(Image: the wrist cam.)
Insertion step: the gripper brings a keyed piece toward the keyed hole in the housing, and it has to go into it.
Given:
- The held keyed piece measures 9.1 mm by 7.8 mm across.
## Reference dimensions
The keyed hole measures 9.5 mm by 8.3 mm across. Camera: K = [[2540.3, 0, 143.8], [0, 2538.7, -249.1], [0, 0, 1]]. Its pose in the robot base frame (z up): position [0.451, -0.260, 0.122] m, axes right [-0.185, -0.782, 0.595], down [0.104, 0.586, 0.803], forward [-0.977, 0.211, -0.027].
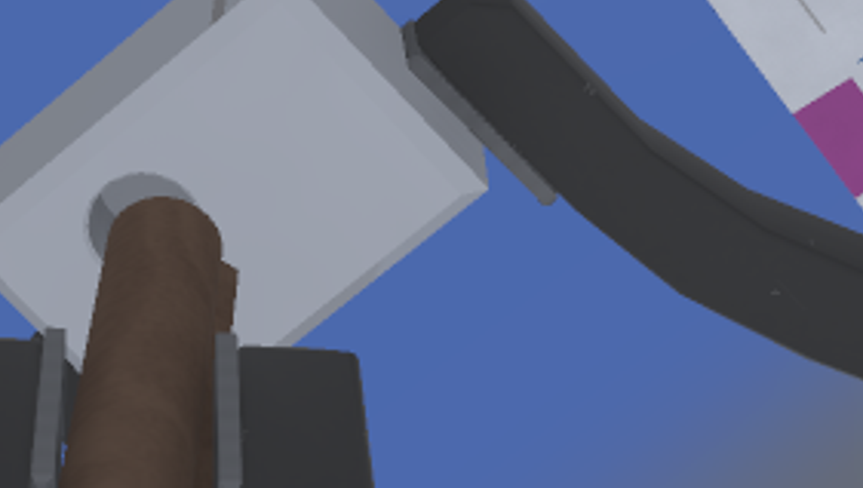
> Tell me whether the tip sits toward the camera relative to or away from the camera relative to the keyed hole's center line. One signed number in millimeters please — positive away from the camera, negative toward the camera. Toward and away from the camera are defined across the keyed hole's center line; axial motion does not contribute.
-5

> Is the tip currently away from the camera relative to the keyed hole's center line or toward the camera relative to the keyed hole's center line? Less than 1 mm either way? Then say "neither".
Toward

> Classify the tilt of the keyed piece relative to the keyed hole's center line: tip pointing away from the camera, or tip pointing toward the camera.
Toward

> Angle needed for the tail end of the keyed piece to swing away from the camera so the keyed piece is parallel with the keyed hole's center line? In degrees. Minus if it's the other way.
-8

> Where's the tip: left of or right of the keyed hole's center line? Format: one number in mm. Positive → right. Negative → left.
2

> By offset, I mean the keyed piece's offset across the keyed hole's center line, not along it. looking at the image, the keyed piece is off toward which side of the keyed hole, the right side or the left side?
the right side

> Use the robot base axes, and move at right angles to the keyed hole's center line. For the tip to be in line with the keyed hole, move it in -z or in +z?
+z

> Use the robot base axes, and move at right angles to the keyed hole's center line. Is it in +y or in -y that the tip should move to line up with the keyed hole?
+y

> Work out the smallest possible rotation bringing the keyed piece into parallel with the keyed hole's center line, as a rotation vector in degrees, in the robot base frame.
[1, 6, -6]

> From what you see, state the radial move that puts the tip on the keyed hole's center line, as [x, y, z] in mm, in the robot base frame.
[-0.4, 4.6, 2.1]

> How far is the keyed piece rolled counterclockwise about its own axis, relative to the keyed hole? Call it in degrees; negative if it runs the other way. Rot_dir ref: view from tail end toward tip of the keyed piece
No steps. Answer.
18

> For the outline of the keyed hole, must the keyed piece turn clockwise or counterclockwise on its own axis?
Clockwise

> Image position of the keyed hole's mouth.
(144, 229)

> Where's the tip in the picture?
(165, 245)

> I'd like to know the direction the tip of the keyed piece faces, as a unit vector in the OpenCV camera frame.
[0.10, -0.39, 0.92]

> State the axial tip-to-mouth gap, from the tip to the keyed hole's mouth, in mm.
12 mm

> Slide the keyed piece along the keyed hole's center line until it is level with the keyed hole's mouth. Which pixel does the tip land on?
(175, 172)
